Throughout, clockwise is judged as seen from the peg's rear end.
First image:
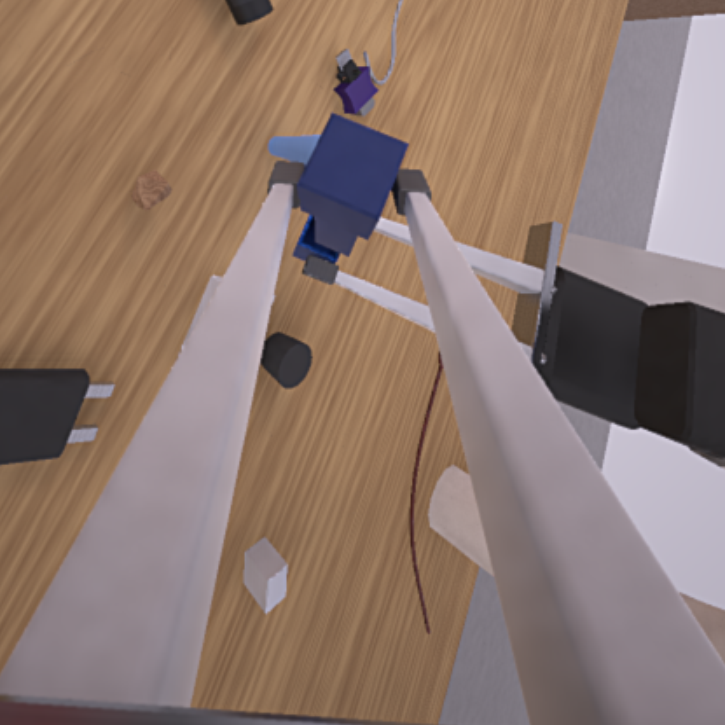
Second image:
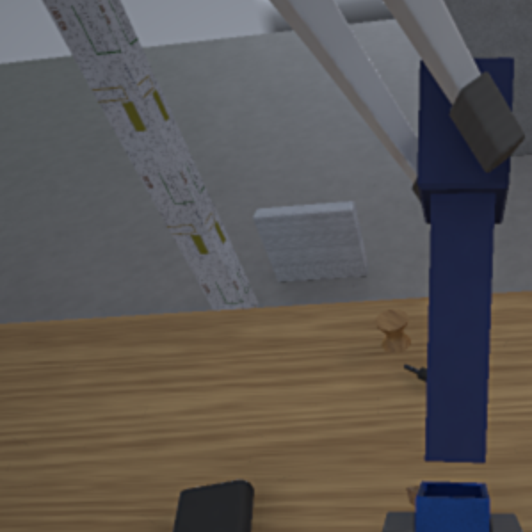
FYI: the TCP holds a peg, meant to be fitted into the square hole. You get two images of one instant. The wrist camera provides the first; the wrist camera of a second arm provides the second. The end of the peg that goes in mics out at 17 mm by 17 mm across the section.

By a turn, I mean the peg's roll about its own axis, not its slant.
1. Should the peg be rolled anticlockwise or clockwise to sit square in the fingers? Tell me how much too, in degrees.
20 degrees anticlockwise
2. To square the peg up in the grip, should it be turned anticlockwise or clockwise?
anticlockwise
